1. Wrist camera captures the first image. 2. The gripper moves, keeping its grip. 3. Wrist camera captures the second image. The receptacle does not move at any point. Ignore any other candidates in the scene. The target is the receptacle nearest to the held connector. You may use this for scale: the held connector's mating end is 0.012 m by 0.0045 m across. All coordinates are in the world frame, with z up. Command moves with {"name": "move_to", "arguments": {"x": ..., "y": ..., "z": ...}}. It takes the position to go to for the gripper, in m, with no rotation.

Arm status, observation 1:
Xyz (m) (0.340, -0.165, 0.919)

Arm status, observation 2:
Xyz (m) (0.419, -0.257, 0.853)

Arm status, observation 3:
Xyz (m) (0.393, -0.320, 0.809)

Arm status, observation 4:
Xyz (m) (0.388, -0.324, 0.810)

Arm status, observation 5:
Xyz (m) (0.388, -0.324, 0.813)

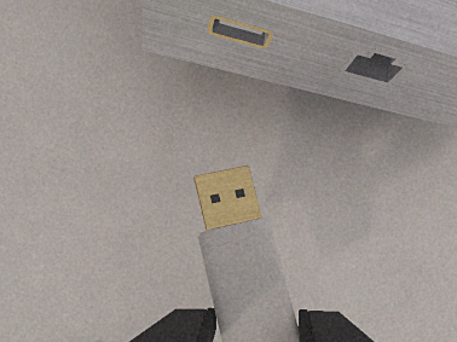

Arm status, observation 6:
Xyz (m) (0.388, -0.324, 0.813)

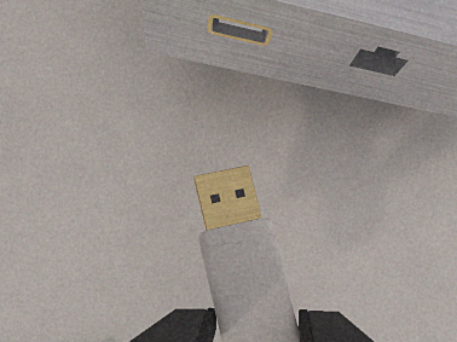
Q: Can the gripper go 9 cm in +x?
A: {"name": "move_to", "arguments": {"x": 0.478, "y": -0.324, "z": 0.813}}
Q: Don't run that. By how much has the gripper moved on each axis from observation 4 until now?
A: (0.000, 0.000, 0.003)
